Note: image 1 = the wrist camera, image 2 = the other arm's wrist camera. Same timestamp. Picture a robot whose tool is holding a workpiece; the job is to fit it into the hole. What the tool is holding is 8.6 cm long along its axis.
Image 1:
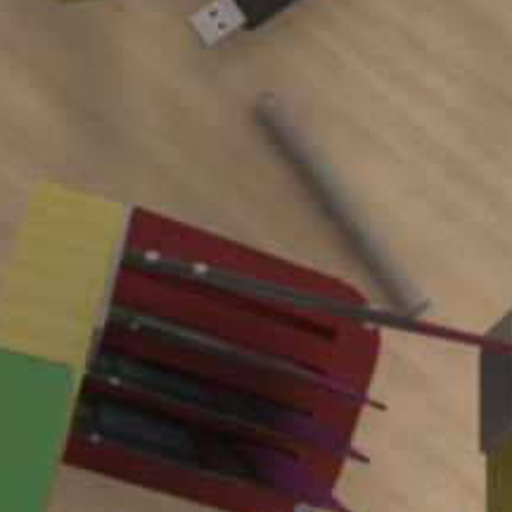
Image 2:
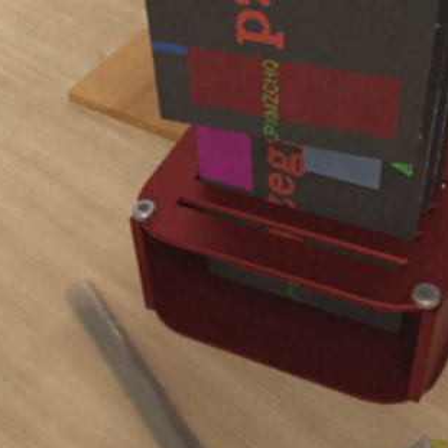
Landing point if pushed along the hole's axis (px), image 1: (223, 286)
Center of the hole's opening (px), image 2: (286, 231)

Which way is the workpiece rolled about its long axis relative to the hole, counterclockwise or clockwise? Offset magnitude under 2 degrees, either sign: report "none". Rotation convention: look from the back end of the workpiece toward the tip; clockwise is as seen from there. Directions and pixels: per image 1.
Counterclockwise
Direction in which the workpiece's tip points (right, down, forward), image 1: [-0.24, 0.02, 0.97]
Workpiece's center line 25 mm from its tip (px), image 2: (281, 30)
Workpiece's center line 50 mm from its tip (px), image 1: (298, 299)
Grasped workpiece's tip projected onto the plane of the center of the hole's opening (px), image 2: (282, 238)
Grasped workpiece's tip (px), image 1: (244, 290)

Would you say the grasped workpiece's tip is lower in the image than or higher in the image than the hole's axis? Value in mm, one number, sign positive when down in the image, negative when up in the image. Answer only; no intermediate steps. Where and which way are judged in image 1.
-2

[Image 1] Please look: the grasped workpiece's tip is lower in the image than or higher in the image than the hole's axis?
Higher
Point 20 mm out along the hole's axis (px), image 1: (234, 300)

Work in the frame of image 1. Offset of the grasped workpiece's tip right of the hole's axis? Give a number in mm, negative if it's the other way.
1

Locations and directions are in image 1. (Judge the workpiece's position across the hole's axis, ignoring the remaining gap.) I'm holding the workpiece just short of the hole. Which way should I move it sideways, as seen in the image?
Left.
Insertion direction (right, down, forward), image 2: [0.10, 0.61, 0.78]
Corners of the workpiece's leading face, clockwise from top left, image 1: (113, 255), (367, 318), (366, 323), (112, 259)
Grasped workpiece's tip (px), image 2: (281, 140)
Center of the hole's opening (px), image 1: (220, 297)
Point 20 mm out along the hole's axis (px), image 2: (286, 162)

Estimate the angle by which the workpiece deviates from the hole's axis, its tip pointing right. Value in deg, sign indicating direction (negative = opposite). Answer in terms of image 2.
0

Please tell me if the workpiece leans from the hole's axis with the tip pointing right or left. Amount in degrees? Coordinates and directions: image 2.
0 degrees
